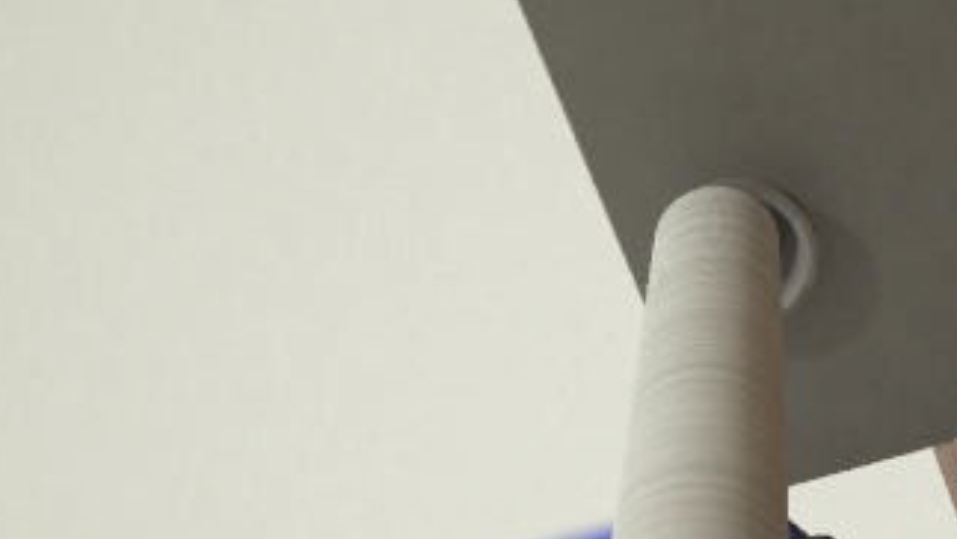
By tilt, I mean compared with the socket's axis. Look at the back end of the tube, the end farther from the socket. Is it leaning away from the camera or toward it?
Away
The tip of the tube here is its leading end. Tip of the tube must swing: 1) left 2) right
1
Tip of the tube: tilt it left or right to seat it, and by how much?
Left by 3°
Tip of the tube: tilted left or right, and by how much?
Right by 3°
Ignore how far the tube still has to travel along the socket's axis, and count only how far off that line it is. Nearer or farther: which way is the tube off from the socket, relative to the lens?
Nearer
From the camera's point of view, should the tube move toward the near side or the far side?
Toward the far side.
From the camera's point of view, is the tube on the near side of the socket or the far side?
The near side.
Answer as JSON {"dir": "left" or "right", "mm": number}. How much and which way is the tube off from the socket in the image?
{"dir": "left", "mm": 3}
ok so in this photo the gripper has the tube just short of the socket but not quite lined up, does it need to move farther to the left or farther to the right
farther to the right
